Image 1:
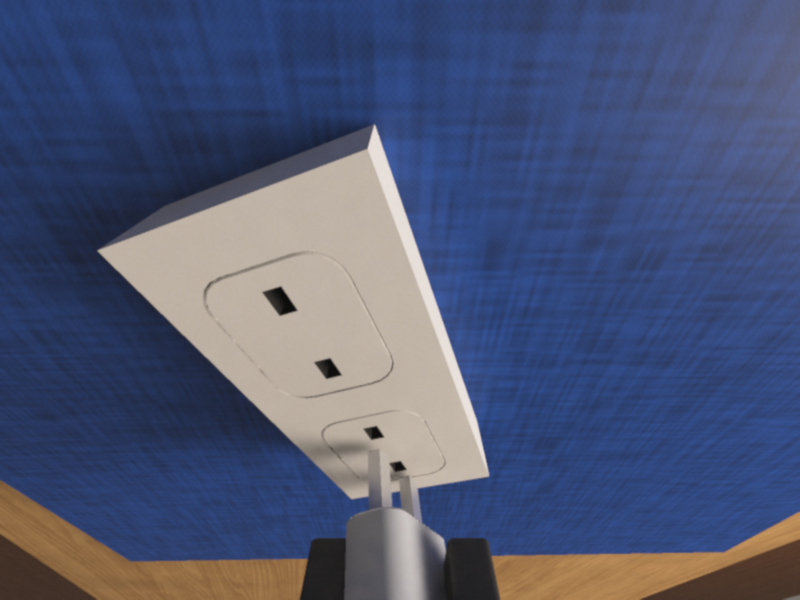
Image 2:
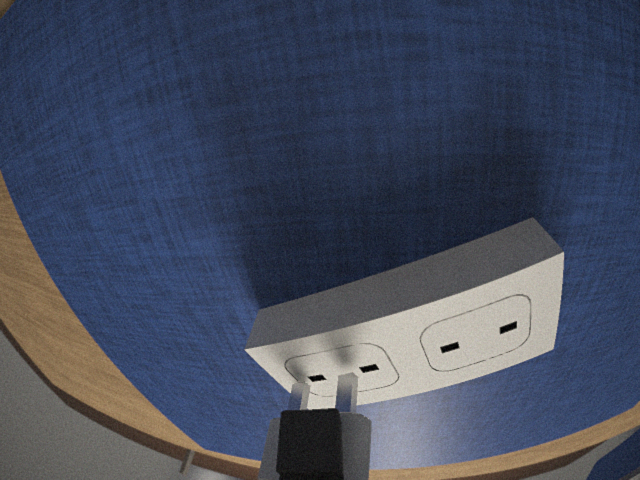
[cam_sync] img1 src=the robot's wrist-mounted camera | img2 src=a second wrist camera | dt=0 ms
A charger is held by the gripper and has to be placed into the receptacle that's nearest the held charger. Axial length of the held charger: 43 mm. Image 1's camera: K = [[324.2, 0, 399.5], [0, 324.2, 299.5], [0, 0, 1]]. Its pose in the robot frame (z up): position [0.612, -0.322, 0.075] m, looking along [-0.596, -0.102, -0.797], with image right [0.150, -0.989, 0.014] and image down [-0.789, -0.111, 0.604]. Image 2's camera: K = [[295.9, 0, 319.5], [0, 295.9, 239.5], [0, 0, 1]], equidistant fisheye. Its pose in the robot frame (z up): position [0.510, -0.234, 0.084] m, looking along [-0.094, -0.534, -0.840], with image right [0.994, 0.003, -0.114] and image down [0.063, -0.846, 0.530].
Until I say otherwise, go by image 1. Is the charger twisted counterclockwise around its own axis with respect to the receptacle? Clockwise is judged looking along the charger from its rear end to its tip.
Yes
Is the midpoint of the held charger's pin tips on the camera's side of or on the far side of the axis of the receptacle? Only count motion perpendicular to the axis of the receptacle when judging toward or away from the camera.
Far side
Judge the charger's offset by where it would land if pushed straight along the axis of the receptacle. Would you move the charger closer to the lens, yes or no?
Yes
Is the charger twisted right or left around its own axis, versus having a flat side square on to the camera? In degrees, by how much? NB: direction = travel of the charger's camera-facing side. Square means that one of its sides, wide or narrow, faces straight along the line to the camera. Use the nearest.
Left, 24°
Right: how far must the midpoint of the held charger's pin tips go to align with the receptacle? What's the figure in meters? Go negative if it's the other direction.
-0.0024
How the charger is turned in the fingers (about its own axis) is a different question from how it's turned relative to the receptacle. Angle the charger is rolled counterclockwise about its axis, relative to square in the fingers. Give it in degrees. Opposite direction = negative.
25
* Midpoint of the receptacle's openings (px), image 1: [386, 450]
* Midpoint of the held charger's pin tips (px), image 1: [393, 466]
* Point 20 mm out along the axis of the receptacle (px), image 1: [385, 523]
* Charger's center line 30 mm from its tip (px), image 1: [403, 586]
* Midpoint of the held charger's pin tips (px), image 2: [323, 380]
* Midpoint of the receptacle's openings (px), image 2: [342, 373]
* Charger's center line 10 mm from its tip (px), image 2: [320, 402]
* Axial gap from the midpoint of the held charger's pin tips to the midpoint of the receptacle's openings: 0.0016 m
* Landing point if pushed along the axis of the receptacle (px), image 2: [324, 376]
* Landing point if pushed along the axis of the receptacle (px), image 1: [393, 462]
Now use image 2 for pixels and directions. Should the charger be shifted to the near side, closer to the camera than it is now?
Yes
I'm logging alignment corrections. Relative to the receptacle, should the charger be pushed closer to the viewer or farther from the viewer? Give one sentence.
It should be pushed closer to the viewer.
